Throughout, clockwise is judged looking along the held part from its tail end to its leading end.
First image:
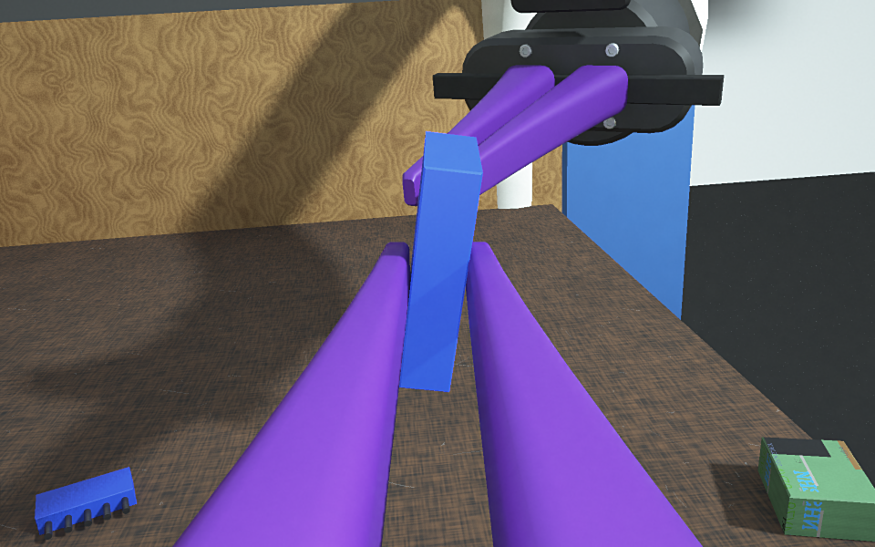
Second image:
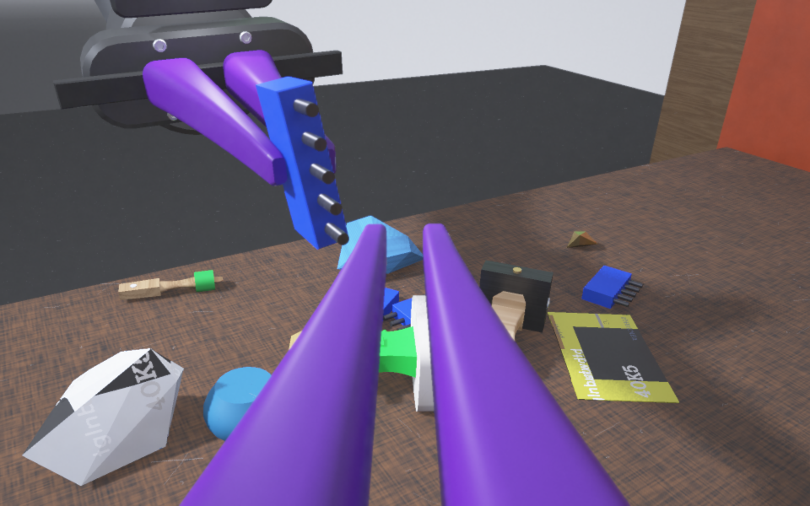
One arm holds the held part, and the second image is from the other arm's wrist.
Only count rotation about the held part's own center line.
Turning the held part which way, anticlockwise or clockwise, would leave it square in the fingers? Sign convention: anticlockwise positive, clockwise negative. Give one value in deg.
7
